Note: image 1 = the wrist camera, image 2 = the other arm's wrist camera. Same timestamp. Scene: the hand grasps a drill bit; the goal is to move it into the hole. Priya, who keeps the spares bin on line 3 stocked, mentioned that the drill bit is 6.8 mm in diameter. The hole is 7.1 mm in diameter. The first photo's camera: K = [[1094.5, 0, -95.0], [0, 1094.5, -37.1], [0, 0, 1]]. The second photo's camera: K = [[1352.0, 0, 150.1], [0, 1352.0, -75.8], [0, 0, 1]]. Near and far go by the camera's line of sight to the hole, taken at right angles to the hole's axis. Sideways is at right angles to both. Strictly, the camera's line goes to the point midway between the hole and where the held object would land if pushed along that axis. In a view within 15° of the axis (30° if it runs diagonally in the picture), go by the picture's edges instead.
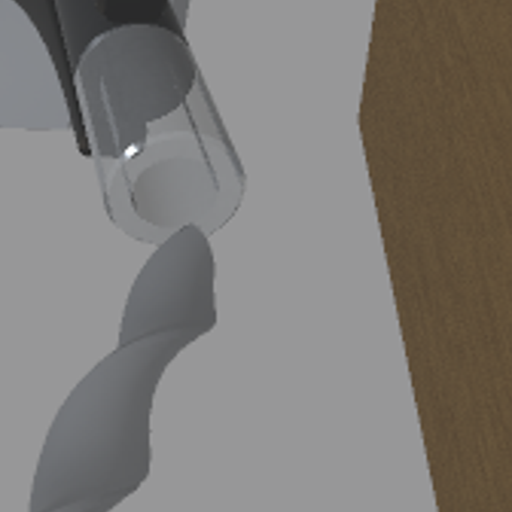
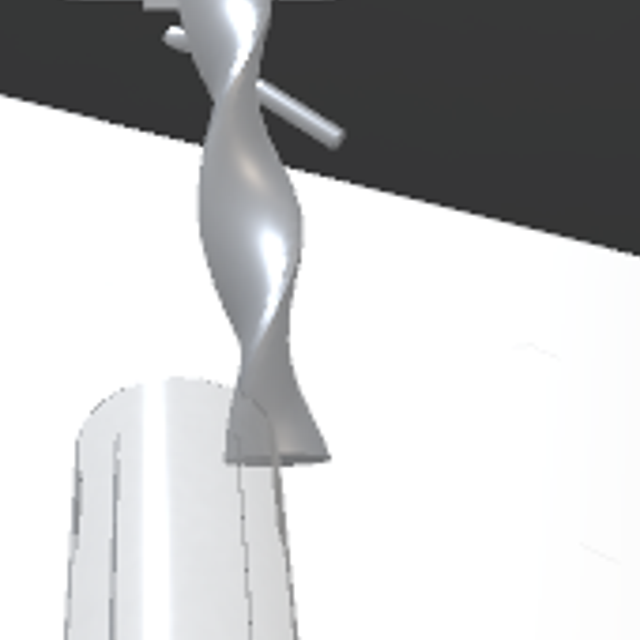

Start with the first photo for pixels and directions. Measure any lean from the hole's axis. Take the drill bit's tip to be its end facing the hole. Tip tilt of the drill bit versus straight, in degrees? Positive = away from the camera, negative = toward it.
+16°
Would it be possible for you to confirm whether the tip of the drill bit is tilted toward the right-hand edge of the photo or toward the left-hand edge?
It is tilted toward the right-hand edge.
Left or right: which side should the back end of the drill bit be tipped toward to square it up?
Right
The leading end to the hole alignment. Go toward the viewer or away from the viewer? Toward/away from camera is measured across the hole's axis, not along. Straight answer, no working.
toward
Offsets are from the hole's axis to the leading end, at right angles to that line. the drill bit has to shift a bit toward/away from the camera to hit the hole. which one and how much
toward, 6.4 mm
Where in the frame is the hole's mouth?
(174, 193)
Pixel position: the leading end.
(195, 260)
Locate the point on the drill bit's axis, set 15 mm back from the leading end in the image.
(138, 371)
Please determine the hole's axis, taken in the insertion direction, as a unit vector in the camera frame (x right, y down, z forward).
[0.01, -0.44, 0.90]
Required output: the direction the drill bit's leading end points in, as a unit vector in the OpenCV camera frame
[0.49, -0.31, 0.82]
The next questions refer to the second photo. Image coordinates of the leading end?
(277, 460)
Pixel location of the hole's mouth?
(176, 446)
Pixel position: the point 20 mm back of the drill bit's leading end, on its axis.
(242, 147)
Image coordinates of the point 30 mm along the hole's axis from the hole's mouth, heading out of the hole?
(170, 136)
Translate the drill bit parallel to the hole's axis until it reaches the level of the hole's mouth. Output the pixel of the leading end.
(279, 475)
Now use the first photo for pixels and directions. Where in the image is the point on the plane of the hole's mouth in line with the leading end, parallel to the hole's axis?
(192, 251)
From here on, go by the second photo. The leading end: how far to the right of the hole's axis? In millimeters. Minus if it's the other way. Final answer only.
5.8
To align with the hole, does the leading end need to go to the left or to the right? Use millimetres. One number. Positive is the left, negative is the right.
5.8
